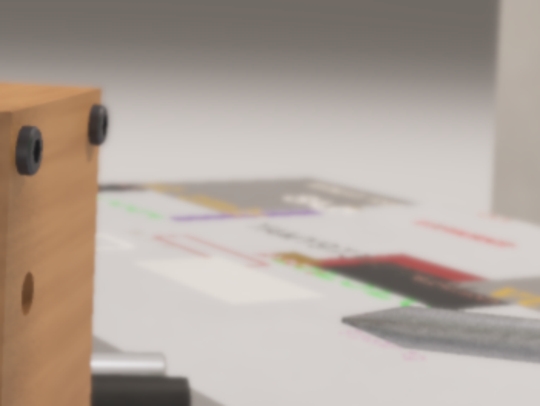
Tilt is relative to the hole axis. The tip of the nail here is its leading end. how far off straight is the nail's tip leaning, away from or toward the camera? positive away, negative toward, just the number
+6°
